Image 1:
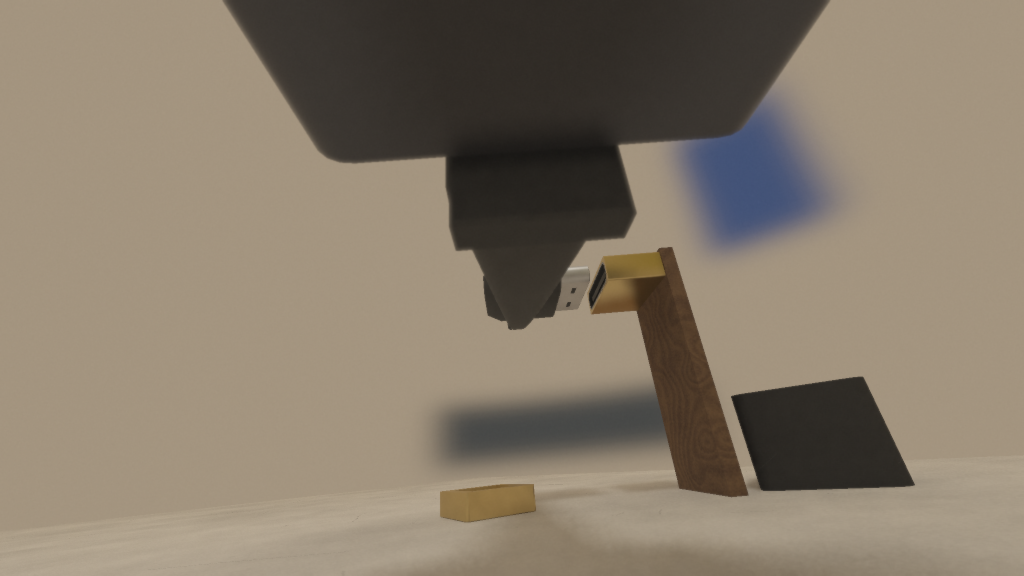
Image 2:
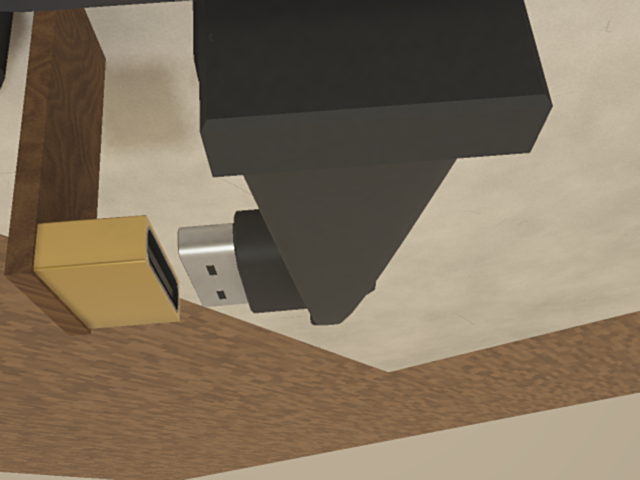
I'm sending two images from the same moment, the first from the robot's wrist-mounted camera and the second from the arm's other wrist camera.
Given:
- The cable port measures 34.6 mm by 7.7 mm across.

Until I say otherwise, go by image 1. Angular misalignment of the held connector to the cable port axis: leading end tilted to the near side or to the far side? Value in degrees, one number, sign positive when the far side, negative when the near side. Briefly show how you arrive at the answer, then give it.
If it were straight, the held connector would be seen about 78° from end-on
It's seen about 77° from end-on
Its back end leans 78 - 77 = 1° to the near side, so its leading end points to the far side
Final answer: 1
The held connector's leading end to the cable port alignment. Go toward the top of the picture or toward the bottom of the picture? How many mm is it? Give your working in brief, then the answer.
Leading end at [582, 289], cable port at [596, 287]
Gap along the axis ≈ 6.4 mm
Pushed straight in, it lands at [596, 287]
Its miss has a component of 0.1 px toward the bottom of the picture
Scale that way ≈ 2.26 px/mm
Offset = 0.1 / 2.26 = 0.0 mm
Final answer: 0.0 mm
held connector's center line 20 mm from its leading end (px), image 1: [537, 292]
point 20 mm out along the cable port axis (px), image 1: [551, 291]
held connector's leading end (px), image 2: [192, 270]
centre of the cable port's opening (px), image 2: [164, 272]
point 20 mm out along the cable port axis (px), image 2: [250, 265]
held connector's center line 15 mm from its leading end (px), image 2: [256, 264]
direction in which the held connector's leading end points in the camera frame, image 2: [-1.00, 0.09, -0.02]
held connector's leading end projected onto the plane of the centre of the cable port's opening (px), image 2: [164, 272]
